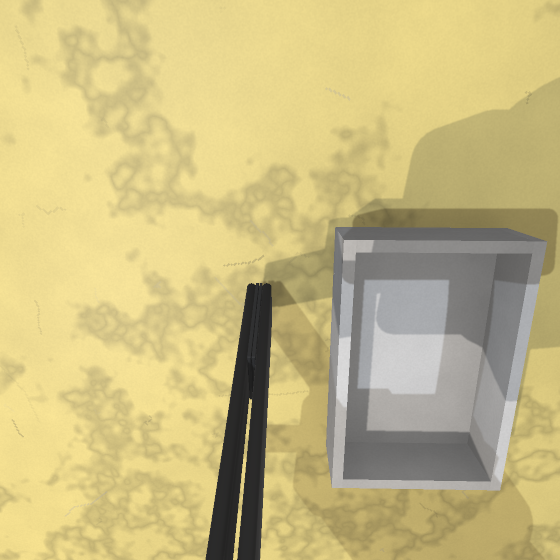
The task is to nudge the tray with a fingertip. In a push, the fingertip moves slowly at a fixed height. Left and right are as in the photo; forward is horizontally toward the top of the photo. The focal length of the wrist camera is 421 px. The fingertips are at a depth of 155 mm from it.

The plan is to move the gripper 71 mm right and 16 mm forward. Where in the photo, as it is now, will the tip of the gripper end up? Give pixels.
[459, 260]

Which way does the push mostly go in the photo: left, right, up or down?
right

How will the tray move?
It slides, and turns clockwise by about 40° (seen from above).
